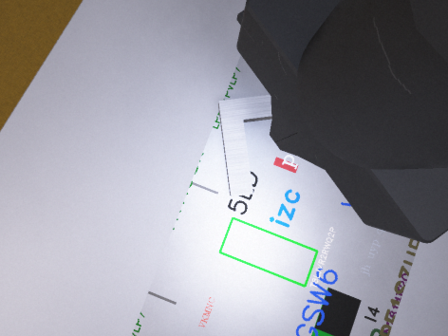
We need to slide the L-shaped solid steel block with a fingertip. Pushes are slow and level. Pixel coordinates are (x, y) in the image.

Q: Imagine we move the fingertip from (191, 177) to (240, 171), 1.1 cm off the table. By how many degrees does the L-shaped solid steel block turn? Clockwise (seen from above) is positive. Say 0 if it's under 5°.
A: -17

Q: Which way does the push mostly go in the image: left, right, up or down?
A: right
